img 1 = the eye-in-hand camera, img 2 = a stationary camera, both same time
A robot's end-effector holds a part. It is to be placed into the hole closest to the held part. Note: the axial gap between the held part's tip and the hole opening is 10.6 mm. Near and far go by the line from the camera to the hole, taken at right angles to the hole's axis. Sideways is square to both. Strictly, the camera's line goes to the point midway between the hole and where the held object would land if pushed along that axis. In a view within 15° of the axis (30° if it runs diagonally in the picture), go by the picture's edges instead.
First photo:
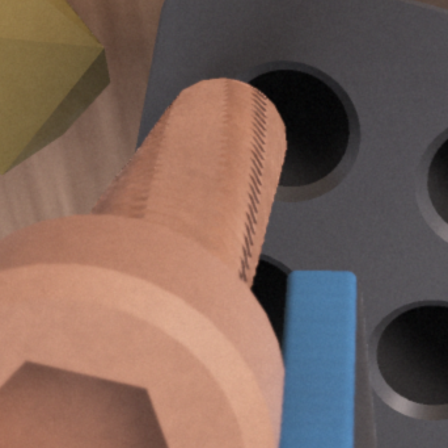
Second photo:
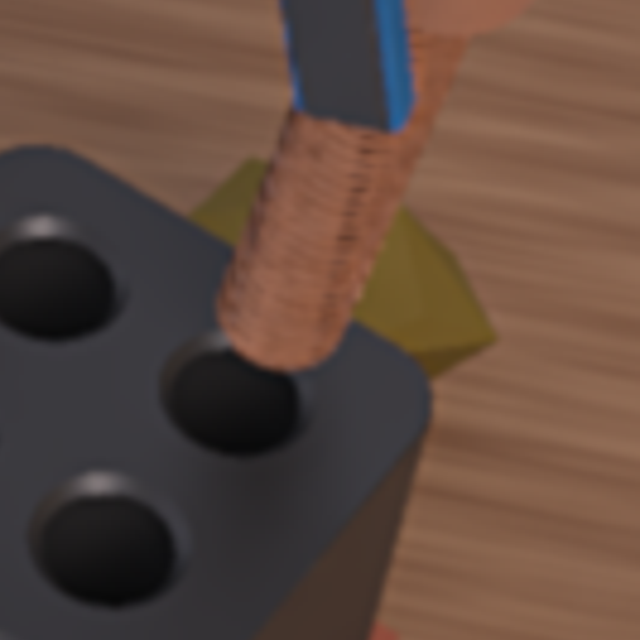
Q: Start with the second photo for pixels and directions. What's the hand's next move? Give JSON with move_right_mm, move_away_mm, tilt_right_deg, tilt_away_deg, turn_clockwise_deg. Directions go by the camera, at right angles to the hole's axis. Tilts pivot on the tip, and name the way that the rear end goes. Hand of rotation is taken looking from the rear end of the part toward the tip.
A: {"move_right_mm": -3.8, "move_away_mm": -8.1, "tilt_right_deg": -6, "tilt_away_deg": 4, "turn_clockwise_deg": 0}
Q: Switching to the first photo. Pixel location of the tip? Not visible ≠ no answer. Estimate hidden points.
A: (224, 138)
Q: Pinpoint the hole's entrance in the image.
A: (286, 133)
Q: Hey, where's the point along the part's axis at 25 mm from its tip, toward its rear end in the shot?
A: (205, 178)
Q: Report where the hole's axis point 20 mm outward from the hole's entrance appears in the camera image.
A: (271, 175)
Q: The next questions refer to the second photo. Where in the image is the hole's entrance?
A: (237, 393)
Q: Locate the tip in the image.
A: (279, 316)
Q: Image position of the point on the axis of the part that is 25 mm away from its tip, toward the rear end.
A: (315, 229)
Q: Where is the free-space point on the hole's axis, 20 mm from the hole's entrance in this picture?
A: (253, 315)
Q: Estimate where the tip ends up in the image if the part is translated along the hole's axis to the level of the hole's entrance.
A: (270, 357)
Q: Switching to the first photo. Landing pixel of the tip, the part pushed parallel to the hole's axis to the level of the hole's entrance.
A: (234, 117)
